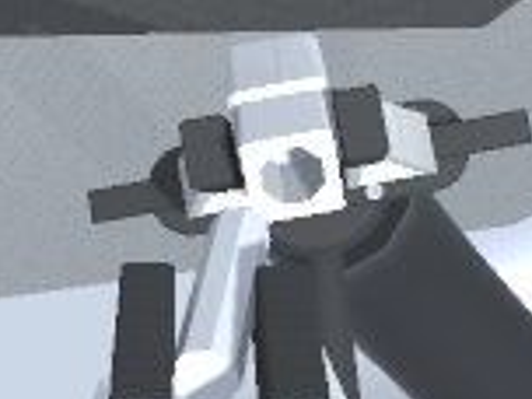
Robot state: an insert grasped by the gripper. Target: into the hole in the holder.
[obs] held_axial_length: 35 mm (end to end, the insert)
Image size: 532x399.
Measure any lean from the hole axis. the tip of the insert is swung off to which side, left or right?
right
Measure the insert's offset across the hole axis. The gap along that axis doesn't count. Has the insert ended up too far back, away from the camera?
Yes
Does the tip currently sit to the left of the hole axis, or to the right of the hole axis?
Left
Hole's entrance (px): [292, 177]
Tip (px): [240, 231]
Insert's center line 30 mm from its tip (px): [211, 353]
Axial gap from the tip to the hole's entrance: 2.6 mm
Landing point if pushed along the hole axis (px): [239, 223]
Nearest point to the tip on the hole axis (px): [293, 185]
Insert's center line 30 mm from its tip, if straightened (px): [248, 348]
